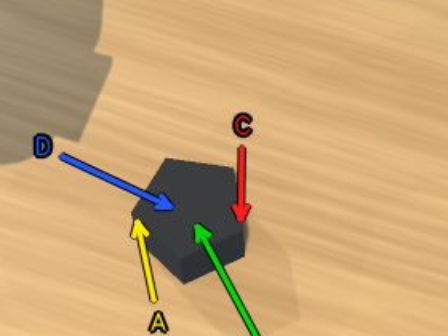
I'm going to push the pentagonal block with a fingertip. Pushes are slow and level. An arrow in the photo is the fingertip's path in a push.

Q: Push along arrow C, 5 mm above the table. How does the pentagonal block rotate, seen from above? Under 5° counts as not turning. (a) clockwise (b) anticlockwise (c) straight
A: a
